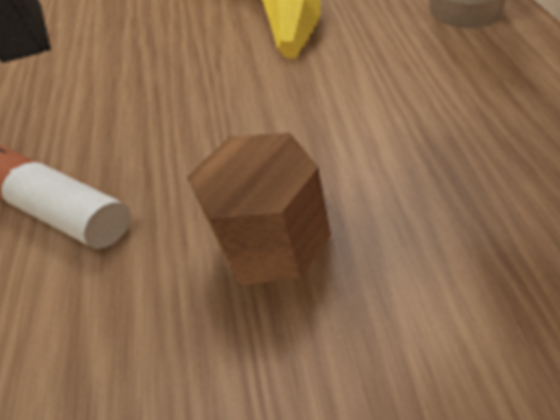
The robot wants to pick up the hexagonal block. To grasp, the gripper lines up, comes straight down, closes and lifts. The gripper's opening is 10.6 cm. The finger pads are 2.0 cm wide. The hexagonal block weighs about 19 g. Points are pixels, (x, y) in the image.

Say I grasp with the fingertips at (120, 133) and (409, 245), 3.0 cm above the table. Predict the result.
It's held firmly, and lifts cleanly.
